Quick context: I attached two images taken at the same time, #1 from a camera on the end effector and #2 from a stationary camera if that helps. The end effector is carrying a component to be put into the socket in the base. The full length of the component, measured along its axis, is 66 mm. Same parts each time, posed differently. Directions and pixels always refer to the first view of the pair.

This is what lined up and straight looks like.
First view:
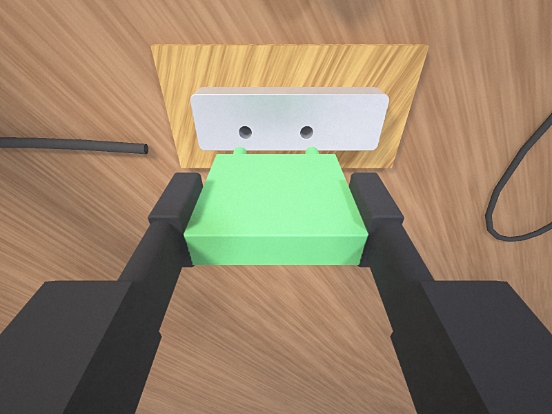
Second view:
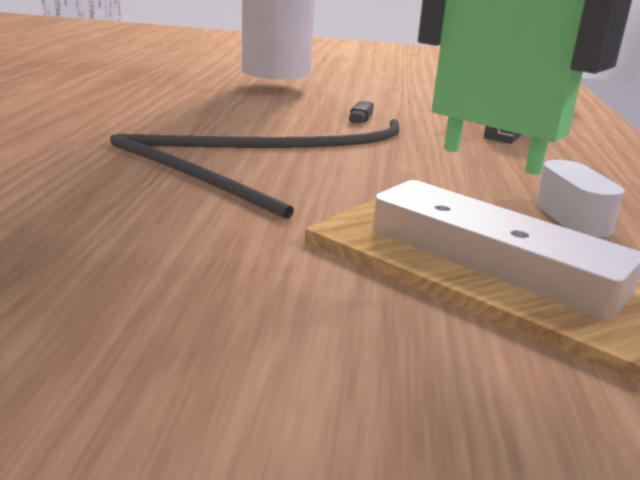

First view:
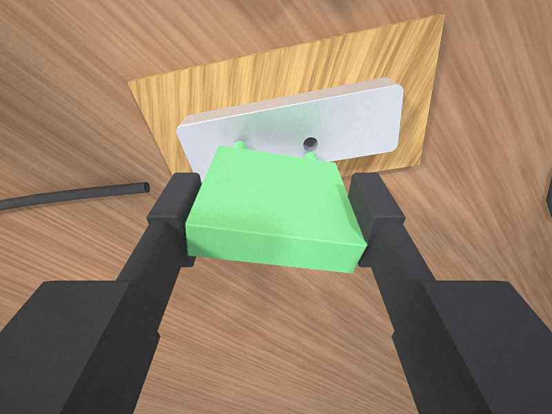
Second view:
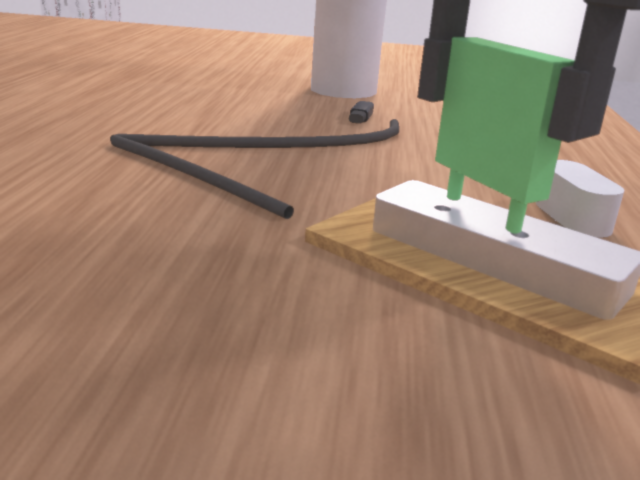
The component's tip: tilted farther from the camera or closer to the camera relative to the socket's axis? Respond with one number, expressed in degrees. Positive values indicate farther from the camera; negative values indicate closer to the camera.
0
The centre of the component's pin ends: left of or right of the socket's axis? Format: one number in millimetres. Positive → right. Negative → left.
+0.1
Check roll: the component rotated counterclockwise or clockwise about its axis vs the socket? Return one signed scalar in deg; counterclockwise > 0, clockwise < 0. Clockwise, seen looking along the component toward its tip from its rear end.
-20
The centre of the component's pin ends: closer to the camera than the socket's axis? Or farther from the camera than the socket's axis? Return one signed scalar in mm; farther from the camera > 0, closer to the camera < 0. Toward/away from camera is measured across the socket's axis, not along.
-0.5
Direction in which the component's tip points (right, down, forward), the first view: [0.00, -0.61, 0.80]
